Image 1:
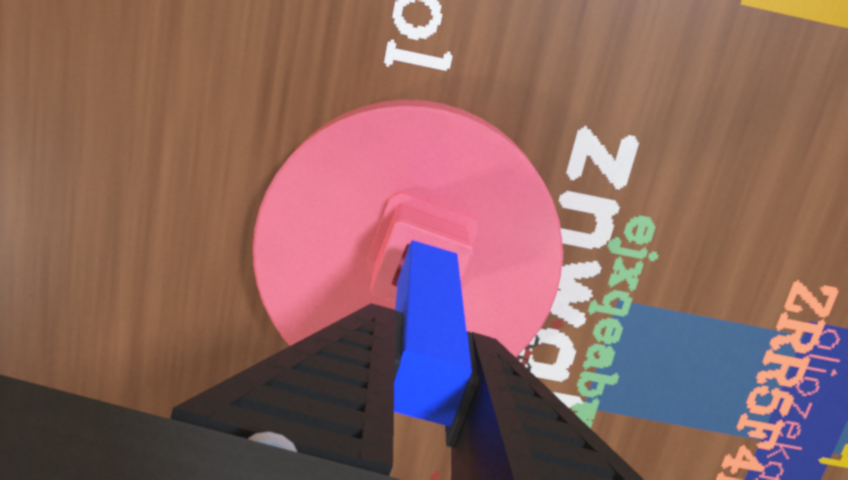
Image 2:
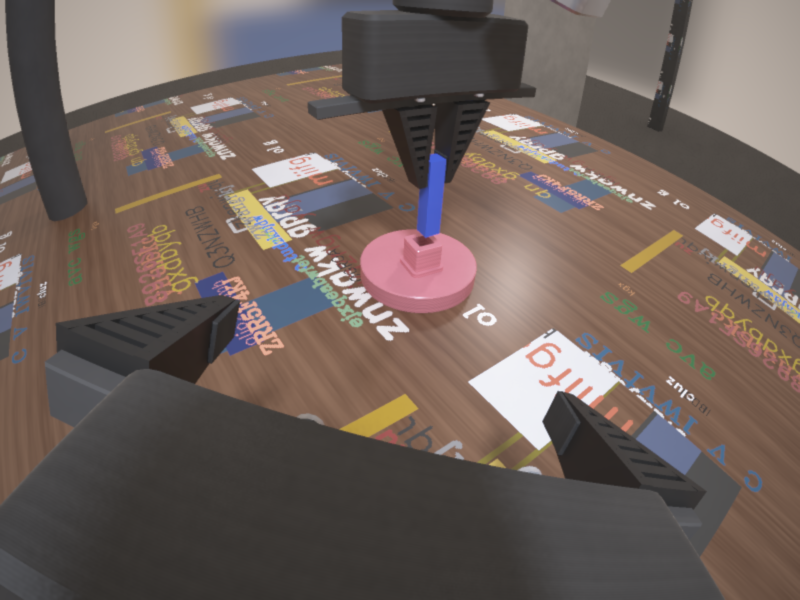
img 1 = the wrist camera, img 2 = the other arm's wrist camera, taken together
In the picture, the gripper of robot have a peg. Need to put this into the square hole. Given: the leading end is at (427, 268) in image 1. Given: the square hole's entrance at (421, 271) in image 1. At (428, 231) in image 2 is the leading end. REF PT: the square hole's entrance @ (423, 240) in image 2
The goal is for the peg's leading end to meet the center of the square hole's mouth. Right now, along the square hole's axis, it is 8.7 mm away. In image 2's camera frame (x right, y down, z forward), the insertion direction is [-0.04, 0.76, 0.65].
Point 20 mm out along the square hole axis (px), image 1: (420, 311)
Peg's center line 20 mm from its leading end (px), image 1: (427, 311)
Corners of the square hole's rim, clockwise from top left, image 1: (406, 242), (451, 258), (434, 300), (390, 284)
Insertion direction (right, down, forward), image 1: [0.00, -0.32, 0.95]
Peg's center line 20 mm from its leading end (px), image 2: (430, 200)
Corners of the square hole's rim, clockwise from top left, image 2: (411, 238), (426, 234), (434, 243), (419, 246)
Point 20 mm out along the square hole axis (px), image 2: (425, 211)
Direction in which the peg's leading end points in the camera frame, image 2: [-0.03, 0.76, 0.65]
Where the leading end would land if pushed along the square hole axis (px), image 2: (427, 244)
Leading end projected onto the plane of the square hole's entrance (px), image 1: (427, 253)
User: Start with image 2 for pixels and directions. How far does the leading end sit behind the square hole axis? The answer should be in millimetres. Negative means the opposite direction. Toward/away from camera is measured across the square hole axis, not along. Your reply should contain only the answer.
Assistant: -3.4
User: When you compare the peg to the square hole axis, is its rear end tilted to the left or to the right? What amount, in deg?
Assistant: 0°
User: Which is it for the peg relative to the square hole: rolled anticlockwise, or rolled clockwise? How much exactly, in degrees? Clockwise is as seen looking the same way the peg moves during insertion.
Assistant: 3° anticlockwise
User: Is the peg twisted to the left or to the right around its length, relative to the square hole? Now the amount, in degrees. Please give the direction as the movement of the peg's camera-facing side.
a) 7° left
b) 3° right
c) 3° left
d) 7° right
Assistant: b
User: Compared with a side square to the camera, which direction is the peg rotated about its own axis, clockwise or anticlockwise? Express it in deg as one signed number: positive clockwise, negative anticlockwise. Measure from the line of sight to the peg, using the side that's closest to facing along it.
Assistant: -35
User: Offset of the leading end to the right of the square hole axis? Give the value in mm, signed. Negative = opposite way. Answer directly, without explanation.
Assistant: 2.4
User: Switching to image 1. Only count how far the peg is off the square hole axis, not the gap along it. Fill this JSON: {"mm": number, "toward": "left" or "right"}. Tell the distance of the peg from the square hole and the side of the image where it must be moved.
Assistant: {"mm": 1.3, "toward": "left"}
